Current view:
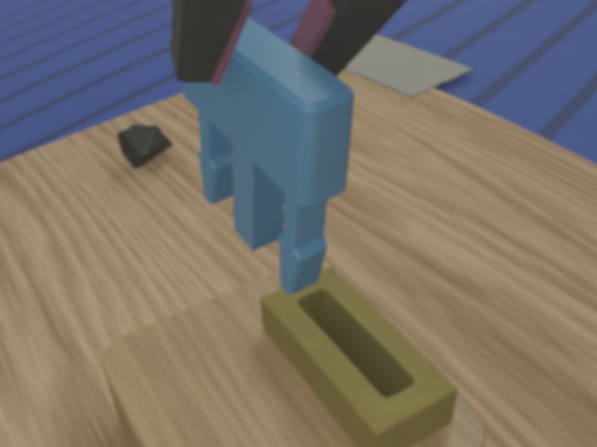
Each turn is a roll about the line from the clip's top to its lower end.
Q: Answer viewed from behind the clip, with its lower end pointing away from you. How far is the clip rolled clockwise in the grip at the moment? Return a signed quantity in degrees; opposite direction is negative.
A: -15
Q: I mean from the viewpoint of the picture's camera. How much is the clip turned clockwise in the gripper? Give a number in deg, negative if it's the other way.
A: -15
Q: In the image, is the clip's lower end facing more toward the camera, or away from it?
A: away
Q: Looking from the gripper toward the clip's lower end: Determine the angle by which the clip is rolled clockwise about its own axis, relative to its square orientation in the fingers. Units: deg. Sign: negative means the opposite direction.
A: -15
